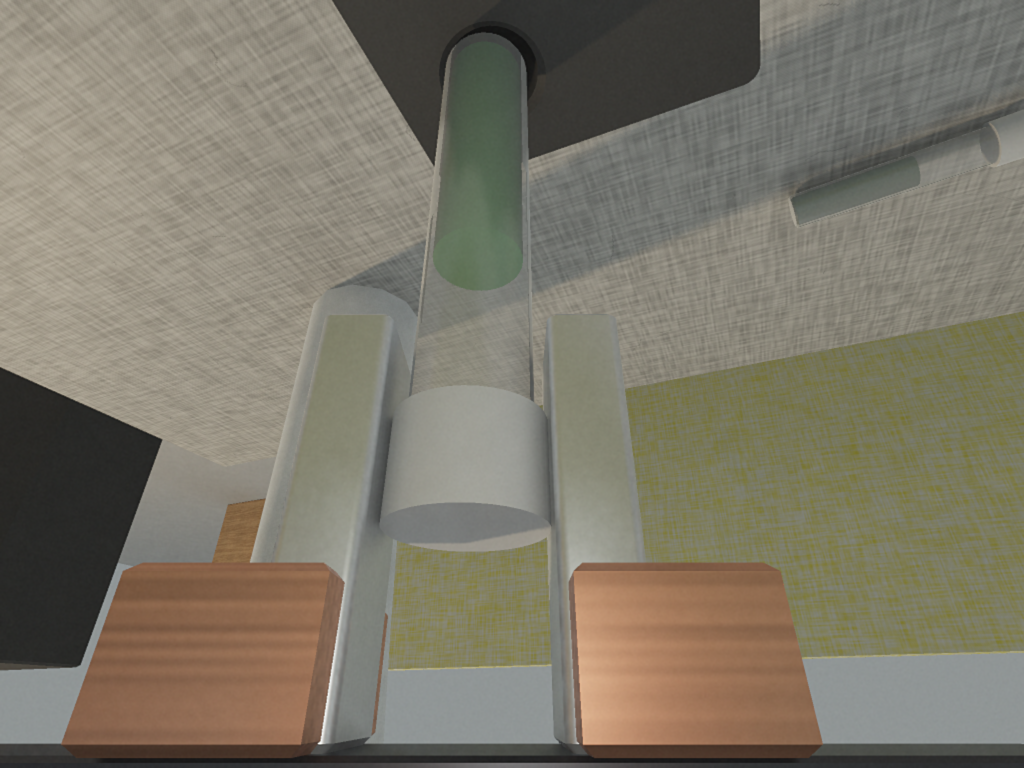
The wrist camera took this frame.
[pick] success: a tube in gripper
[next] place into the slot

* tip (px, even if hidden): (486, 73)
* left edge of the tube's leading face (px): (449, 70)
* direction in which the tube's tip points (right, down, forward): [0.00, -0.86, 0.52]
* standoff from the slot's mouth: 2.2 mm
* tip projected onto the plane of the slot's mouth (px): (486, 67)
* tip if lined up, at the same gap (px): (492, 84)

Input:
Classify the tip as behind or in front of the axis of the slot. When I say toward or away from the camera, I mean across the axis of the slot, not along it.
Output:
in front

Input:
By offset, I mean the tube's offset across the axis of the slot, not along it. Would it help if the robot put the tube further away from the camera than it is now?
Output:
Yes

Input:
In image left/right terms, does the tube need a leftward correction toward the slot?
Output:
No

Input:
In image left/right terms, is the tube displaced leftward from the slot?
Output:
Yes
